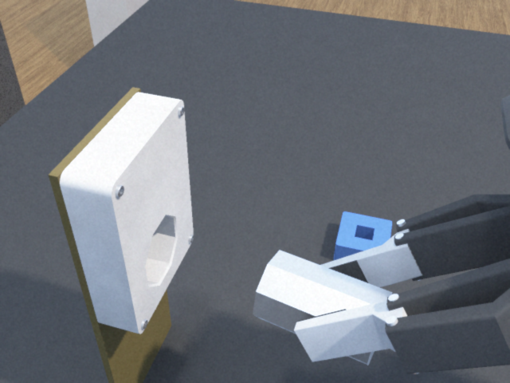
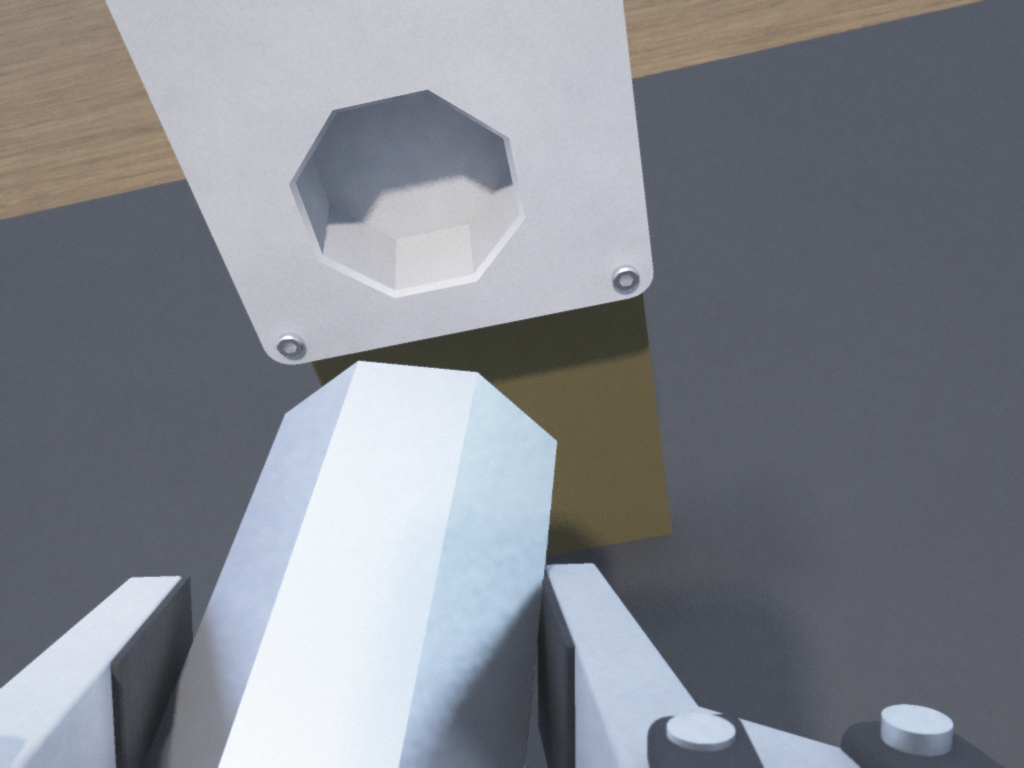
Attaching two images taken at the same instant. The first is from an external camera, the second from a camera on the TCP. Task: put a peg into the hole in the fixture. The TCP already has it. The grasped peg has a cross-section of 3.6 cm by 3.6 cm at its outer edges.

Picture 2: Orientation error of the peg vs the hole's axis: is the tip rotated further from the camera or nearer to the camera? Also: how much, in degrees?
2° nearer

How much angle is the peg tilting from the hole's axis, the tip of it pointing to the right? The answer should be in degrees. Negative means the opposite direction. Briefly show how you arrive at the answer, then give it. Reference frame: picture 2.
Tip at x=421, y=466
30 mm back along its center line: x=375, y=659
If it were straight, that would be at x=423, y=656
The difference has a component of 48.0 px to the left
At about 8.93 px/mm, that's 48.0 / 8.93 = 5.4 mm
Its rear end leans asin(5.4 / 30) = 10° that way, so its tip points to the right
Answer: 10

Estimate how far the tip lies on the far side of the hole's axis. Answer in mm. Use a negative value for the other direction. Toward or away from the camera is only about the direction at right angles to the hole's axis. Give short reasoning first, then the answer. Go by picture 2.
Picture 2: tip at x=421, y=466, hole at x=409, y=201
Picture 1: tip at x=269, y=284, hole at x=162, y=250
Let g be the gap along the axis, d the offset away from picture 2's camera, and s the offset to the right in picture 2
s ≈ 1.7 mm
In picture 2 it looks 35.4 mm out along the axis: 0.49 g + 0.87 d - 0.01 s = 35.4
In picture 1 it looks 58.8 mm out along the axis: 0.94 g + 0.2 d + 0.28 s = 58.8
Solving: g = 60.7 mm, d = 6.5 mm
Answer: 6.5
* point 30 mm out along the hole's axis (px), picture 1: x=214, y=263
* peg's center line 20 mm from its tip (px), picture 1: x=303, y=298
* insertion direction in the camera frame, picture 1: [-0.96, -0.20, 0.21]
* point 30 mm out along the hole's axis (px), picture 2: x=409, y=298
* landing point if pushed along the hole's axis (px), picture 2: x=419, y=231
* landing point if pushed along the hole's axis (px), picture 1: x=163, y=258

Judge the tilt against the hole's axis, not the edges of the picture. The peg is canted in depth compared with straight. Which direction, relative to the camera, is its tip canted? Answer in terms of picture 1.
Away from the camera

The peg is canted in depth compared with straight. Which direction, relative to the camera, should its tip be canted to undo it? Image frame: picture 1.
Toward the camera
